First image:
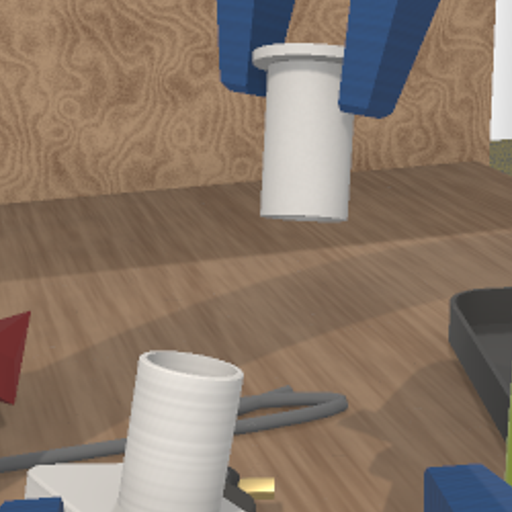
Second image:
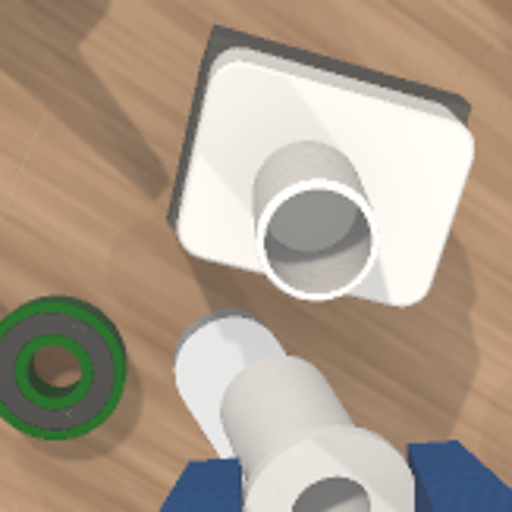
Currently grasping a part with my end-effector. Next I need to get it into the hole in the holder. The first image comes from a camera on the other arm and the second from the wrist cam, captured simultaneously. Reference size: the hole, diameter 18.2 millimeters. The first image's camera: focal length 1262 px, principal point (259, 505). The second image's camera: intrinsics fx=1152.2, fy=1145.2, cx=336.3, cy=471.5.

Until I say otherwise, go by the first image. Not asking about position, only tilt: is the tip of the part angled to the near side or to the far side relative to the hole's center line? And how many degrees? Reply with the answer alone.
near side, 9 deg

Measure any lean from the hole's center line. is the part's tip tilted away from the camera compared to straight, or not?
no

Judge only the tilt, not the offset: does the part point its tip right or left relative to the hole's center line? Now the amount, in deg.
right, 7 deg

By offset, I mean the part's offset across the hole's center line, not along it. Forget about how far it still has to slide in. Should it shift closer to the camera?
Yes

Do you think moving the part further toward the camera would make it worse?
No

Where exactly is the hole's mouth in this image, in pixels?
(192, 364)

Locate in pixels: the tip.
(303, 218)

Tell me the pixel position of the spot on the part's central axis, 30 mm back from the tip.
(312, 59)

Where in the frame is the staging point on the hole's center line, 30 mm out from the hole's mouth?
(216, 211)

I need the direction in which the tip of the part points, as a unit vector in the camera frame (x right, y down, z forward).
[-0.05, 0.99, 0.16]

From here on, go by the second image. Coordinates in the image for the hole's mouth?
(318, 242)

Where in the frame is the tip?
(276, 407)

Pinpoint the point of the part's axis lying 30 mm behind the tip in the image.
(329, 509)

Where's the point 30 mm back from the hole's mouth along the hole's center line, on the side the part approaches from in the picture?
(332, 302)

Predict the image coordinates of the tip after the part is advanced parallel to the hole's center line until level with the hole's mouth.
(270, 333)

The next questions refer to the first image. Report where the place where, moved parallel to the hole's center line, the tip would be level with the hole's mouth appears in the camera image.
(275, 371)

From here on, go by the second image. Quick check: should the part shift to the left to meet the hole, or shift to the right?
It should shift to the right.

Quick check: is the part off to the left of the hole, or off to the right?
It's off to the left.

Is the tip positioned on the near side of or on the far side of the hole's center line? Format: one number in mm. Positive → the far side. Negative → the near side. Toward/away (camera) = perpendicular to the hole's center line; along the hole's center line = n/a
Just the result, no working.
14.9

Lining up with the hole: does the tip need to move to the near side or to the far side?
near side
